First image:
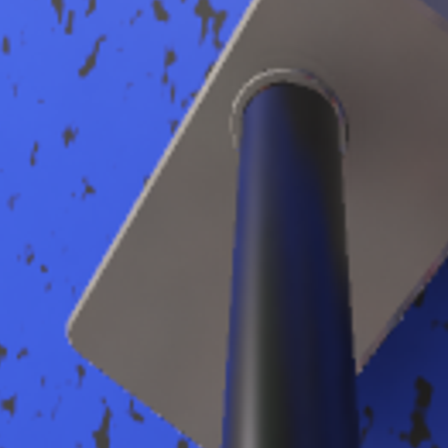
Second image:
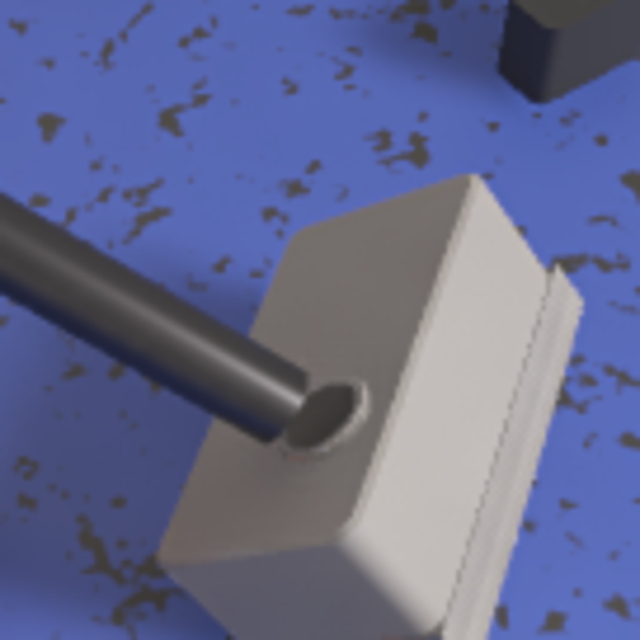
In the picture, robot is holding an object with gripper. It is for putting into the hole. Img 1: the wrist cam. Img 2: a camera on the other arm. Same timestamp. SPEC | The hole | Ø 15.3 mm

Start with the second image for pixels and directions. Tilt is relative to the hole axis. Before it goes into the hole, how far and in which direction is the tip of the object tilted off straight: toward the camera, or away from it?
13.3° toward the camera
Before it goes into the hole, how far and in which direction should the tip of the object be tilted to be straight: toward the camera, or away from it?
13.3° away from the camera
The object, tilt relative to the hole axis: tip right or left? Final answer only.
right
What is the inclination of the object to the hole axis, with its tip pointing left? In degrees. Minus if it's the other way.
-17.2
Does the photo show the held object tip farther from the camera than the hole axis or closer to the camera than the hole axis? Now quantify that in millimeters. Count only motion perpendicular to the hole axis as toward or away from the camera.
1.5 mm closer
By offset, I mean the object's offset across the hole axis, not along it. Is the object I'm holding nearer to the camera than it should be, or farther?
It's nearer than it should be.
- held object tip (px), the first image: (290, 131)
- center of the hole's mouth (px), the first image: (286, 131)
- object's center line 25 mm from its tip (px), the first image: (290, 211)
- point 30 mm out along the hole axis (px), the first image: (211, 191)
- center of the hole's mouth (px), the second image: (319, 416)
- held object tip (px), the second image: (284, 407)
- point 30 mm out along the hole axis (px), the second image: (220, 303)
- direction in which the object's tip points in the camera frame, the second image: [0.85, 0.45, 0.27]
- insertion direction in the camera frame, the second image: [0.62, 0.57, 0.54]
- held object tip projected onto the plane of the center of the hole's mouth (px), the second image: (306, 433)
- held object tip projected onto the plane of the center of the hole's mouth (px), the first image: (305, 118)
